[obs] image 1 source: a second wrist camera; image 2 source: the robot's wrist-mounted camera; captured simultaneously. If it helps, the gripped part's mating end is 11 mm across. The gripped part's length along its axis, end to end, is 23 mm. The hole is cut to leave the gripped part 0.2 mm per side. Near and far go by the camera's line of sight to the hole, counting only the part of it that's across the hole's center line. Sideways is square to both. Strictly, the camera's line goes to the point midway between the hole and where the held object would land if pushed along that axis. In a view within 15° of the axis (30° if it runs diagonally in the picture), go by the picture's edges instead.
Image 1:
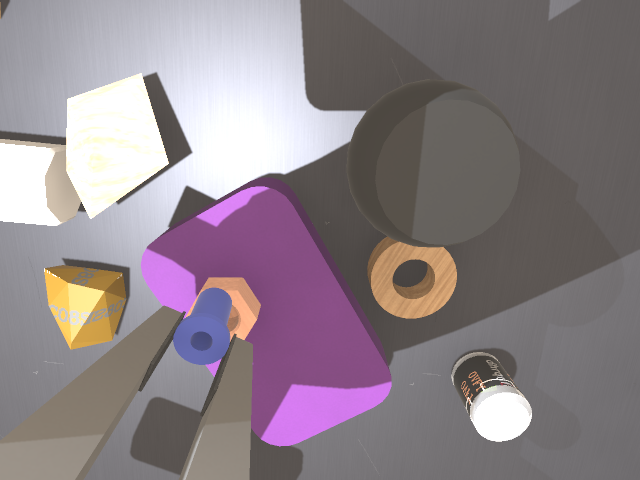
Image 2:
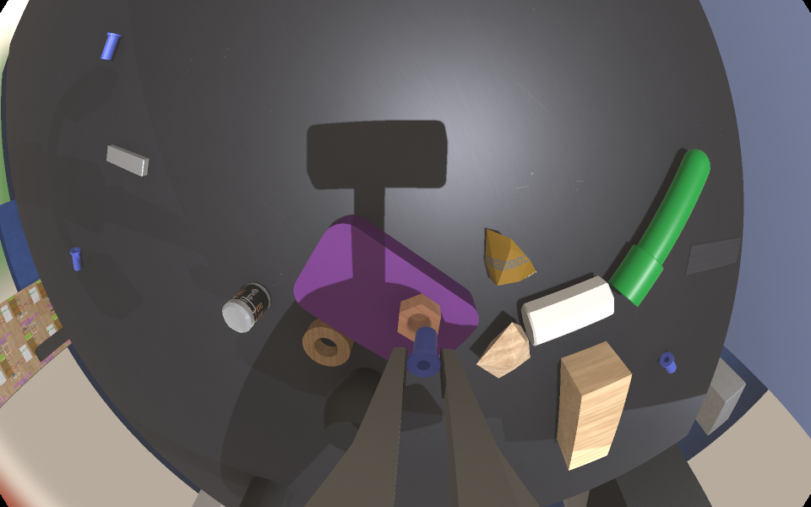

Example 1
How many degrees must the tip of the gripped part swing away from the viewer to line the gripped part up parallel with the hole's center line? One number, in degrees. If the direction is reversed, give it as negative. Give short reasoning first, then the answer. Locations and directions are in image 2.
If it were straight, the gripped part would be seen about 36° from end-on
It's seen about 36° from end-on
Its tail end leans 36 - 36 = 0°
=> 0
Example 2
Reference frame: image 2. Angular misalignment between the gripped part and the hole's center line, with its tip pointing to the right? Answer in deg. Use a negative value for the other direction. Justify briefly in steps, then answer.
Tip at (426, 335)
20 mm back along its center line: (423, 361)
If it were straight, that would be at (426, 361)
The difference has a component of 3.0 px to the left
At about 2.27 px/mm, that's 3.0 / 2.27 = 1.3 mm
Its tail end leans asin(1.3 / 20) = 4° that way, so its tip points to the right
=> 4
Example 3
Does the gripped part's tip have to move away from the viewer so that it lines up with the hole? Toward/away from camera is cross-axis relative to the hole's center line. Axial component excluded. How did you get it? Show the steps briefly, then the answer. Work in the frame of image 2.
Image 2: tip at (426, 335), hole at (418, 324)
Image 1: tip at (214, 303), hole at (220, 319)
Let g be the gap along the axis, d the offset away from image 2's camera, and s the offset to the right in image 2
s ≈ 3.7 mm
In image 2 it looks 5.6 mm out along the axis: 0.56 g + 0.83 d - 0.02 s = 5.6
In image 1 it looks -3.8 mm out along the axis: 0.49 g - 0.87 d + 0.02 s = -3.8
Solving: g = 1.9 mm, d = 5.5 mm
=> no
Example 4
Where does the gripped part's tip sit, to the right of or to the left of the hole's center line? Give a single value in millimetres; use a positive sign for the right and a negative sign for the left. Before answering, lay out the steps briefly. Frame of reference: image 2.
Tip at (426, 335), hole at (418, 324)
Gap along the axis ≈ 1.9 mm
Pushed straight in, it lands at (426, 333)
Its miss has a component of 7.3 px to the right
Scale that way ≈ 2.01 px/mm
Offset = 7.3 / 2.01 = 3.6 mm
=> 3.6
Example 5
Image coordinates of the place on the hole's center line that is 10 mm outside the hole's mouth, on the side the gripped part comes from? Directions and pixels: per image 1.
(214, 334)
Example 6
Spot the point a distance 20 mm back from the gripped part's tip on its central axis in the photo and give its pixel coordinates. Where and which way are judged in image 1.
(203, 336)
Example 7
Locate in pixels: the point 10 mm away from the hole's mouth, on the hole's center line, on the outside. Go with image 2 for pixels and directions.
(418, 336)
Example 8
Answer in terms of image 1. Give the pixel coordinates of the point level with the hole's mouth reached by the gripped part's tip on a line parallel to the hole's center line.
(216, 300)
